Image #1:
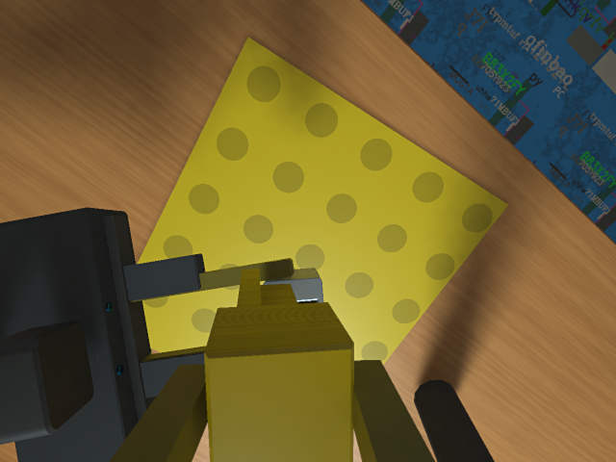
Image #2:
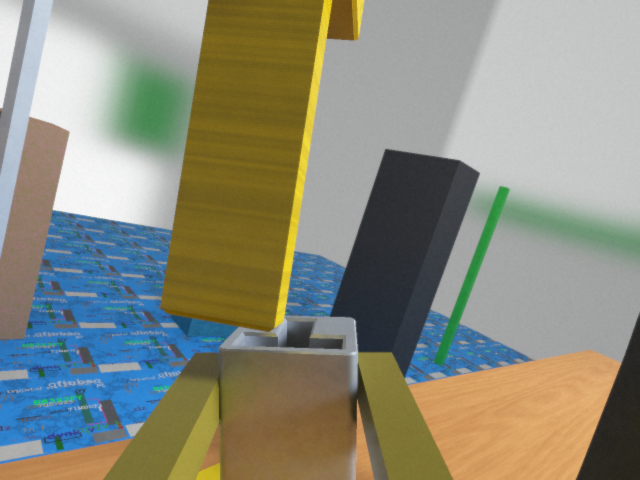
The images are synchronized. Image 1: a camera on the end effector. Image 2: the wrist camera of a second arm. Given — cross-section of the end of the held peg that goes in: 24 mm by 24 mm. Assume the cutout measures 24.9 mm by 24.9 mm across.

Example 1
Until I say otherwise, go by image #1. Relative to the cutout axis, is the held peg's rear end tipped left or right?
Right
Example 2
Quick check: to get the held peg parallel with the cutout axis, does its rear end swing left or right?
Left
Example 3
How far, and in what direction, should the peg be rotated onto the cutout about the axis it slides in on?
4 degrees counterclockwise
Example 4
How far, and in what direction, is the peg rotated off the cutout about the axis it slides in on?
4 degrees clockwise
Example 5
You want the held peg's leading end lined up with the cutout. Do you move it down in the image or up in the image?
Down
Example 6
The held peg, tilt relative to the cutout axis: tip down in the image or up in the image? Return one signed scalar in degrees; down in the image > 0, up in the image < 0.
-7
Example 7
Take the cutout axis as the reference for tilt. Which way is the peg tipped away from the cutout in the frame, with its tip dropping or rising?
rising
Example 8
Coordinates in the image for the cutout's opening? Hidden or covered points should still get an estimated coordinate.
(294, 309)
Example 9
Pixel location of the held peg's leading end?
(266, 290)
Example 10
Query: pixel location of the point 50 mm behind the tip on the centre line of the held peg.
(271, 327)
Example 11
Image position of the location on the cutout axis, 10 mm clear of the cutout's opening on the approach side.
(294, 313)
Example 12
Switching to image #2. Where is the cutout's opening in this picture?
(295, 330)
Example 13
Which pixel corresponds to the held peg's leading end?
(235, 315)
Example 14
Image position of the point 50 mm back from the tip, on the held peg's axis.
(268, 100)
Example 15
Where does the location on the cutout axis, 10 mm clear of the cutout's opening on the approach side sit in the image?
(295, 292)
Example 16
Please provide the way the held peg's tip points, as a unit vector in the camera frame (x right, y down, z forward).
[-0.15, 0.99, -0.02]
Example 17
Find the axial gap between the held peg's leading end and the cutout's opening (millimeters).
6.9 mm
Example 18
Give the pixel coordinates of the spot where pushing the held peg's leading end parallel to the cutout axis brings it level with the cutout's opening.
(235, 345)
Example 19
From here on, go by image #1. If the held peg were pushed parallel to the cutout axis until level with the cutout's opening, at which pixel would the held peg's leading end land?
(267, 288)
